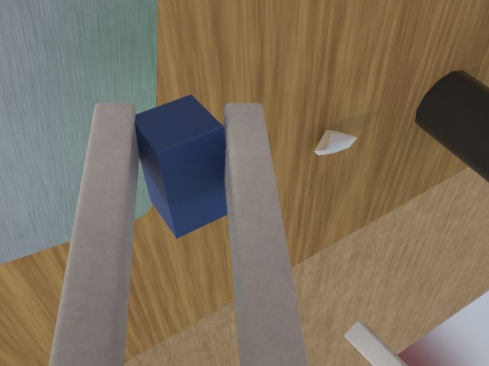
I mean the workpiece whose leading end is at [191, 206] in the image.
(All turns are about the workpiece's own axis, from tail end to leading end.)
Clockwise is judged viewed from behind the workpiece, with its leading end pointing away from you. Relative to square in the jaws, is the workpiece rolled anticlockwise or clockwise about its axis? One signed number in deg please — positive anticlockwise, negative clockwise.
26
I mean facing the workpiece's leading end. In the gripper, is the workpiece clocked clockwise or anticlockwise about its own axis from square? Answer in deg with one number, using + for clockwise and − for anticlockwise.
26
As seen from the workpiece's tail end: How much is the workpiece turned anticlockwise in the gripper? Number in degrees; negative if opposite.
26
